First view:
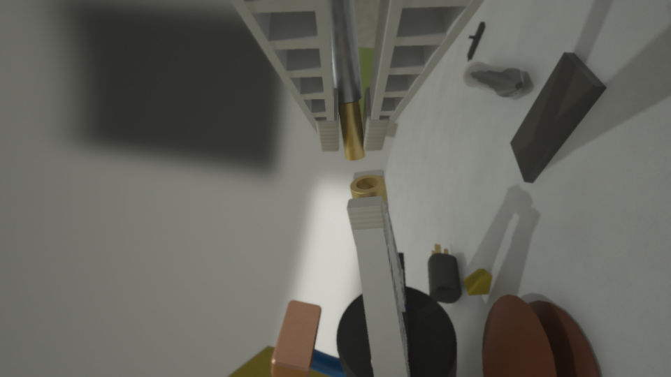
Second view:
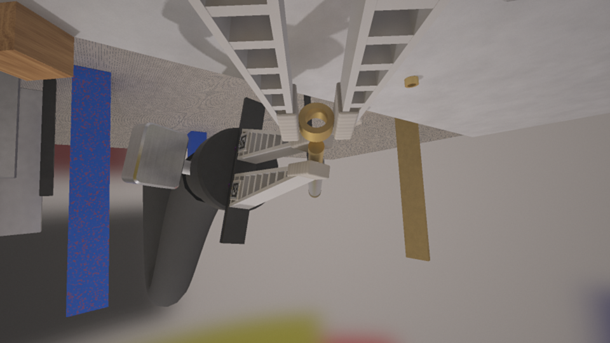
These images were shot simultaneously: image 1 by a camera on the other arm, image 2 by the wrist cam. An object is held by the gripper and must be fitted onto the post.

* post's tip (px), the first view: (355, 156)
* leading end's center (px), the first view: (367, 183)
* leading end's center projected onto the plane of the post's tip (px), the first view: (364, 155)
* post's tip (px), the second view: (316, 146)
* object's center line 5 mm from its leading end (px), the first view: (368, 192)
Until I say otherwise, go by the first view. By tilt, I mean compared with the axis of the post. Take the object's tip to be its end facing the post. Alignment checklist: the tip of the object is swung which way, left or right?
left
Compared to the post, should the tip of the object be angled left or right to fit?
Right.
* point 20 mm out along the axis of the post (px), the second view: (316, 129)
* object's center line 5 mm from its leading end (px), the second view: (316, 121)
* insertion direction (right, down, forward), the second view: [0.03, 0.29, 0.96]
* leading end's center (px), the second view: (316, 127)
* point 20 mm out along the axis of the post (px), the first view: (359, 193)
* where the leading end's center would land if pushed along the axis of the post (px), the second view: (315, 139)
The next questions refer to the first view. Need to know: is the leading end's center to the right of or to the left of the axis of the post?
right
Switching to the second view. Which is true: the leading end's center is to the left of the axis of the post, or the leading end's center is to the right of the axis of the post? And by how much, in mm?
0 mm
